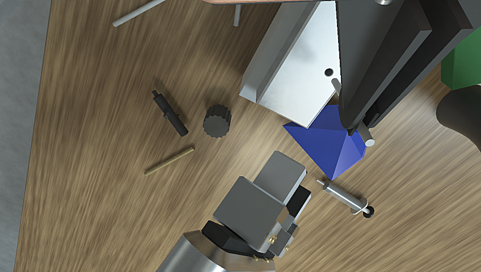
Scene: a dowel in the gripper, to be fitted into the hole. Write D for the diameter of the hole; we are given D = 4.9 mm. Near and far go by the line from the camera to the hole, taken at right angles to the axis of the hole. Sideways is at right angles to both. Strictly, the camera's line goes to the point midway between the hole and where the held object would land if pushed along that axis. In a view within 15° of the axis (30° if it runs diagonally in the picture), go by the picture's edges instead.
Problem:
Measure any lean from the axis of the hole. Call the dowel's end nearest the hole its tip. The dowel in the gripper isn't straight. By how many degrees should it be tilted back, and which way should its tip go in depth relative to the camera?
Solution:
7°, tip away from the camera
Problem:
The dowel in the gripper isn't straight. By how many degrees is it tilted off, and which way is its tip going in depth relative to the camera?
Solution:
7°, tip toward the camera
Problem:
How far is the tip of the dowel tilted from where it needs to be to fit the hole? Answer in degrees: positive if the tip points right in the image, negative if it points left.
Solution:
-2°
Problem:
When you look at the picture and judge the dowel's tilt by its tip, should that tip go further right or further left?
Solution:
The tip should go further right.
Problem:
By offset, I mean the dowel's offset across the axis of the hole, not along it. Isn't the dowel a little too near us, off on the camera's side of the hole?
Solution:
Yes
